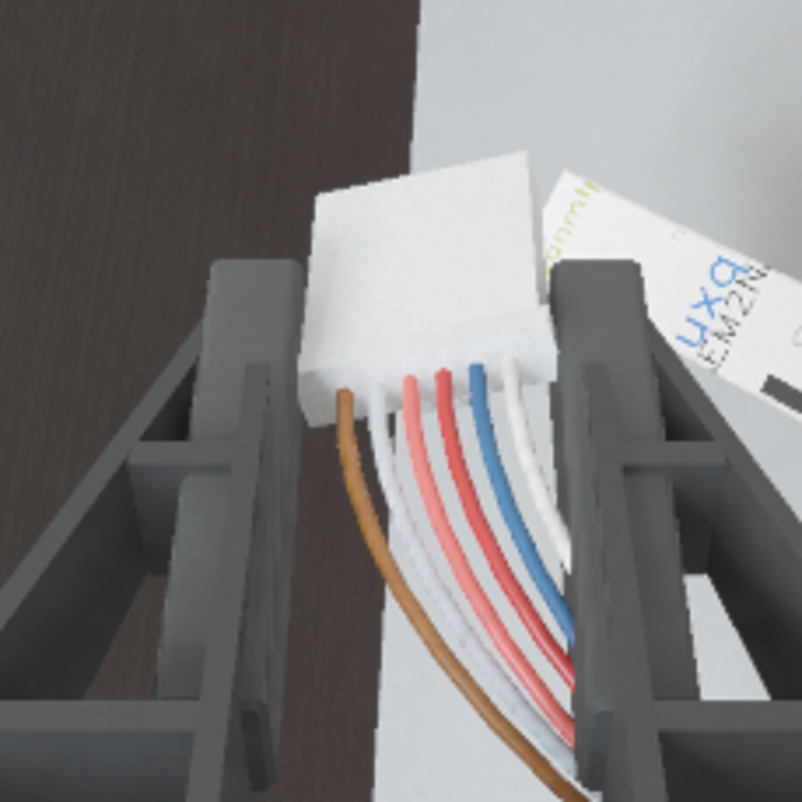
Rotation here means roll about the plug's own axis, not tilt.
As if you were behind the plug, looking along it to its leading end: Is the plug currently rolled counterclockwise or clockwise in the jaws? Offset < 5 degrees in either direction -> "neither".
counterclockwise
